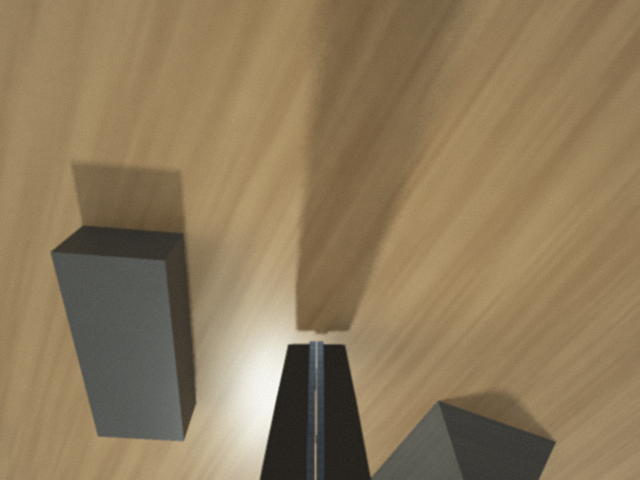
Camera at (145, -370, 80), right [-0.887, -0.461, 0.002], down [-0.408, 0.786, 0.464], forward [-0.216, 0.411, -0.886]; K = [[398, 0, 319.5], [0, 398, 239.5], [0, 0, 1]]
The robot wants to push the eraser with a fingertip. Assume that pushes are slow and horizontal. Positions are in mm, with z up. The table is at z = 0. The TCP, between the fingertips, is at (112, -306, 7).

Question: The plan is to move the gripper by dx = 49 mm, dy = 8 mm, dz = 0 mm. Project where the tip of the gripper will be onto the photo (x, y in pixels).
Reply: (109, 306)

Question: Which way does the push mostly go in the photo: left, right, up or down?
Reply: left

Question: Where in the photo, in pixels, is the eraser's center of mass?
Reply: (137, 342)

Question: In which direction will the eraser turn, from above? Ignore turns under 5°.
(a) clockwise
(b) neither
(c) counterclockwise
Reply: c
